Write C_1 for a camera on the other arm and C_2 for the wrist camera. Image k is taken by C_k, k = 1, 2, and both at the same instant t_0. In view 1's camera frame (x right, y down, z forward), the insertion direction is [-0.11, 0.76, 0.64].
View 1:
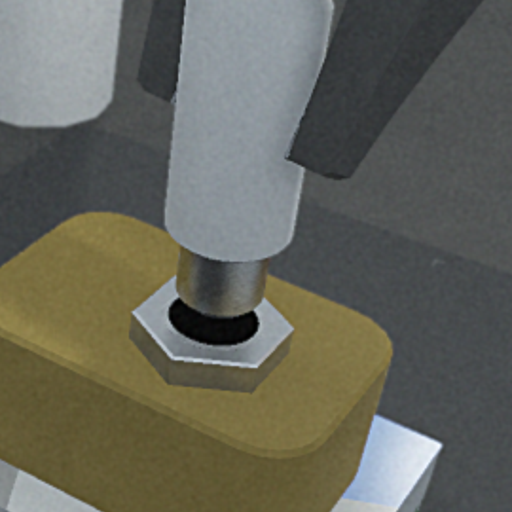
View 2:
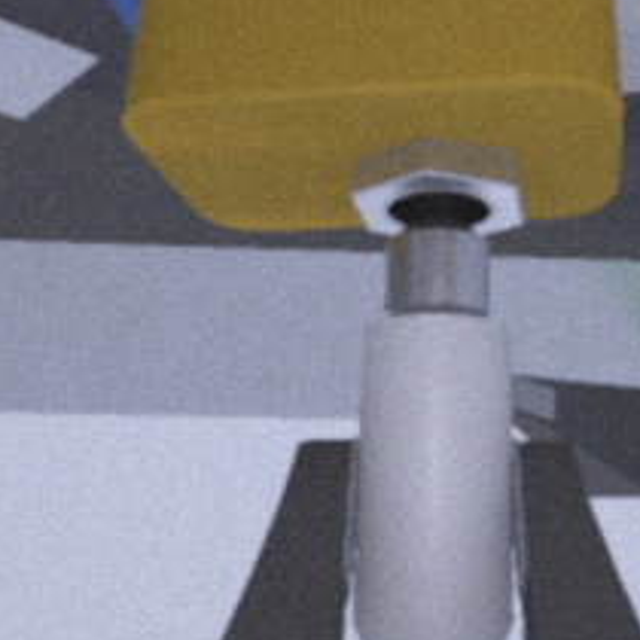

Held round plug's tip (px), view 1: (218, 299)
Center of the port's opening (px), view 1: (213, 318)
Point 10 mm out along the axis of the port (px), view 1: (222, 265)
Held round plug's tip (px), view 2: (437, 231)
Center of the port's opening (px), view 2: (439, 211)
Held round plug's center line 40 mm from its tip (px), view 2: (434, 542)
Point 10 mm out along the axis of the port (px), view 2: (438, 280)
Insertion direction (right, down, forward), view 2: [0.00, -0.91, 0.41]
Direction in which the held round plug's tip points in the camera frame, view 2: [0.00, -0.93, 0.37]
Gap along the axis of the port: 3 mm
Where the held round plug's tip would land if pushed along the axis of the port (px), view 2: (438, 209)
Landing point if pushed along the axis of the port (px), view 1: (215, 315)
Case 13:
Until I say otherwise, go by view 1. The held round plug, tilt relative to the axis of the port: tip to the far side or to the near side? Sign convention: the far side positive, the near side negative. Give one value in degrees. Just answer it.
2
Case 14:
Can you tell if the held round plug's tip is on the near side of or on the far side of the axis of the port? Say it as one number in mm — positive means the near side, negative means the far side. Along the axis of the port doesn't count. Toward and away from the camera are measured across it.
-1
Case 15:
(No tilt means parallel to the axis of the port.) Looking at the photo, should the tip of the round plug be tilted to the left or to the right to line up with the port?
To the left.
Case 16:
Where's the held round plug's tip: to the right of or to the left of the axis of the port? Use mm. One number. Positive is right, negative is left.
0
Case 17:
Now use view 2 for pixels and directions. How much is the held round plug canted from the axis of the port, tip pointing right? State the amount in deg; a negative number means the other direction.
0
